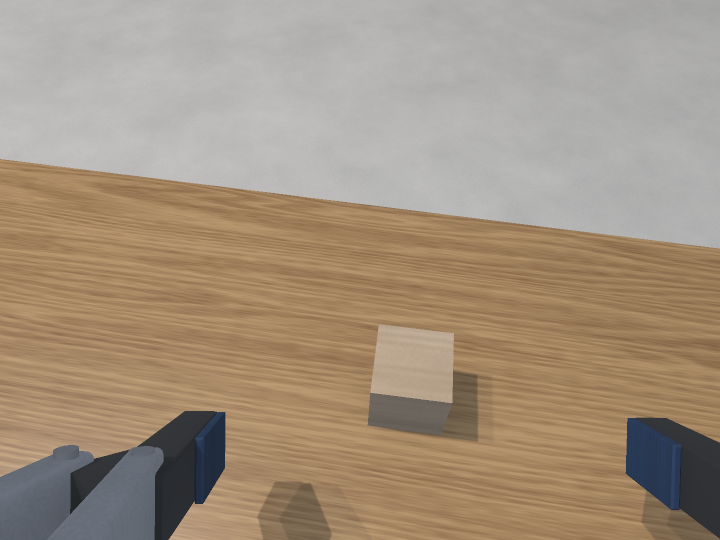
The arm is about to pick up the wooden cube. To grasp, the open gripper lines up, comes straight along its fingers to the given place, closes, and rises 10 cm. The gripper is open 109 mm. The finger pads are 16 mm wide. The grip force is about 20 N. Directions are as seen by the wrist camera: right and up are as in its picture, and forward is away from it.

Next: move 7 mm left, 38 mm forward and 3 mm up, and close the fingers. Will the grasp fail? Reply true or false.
false
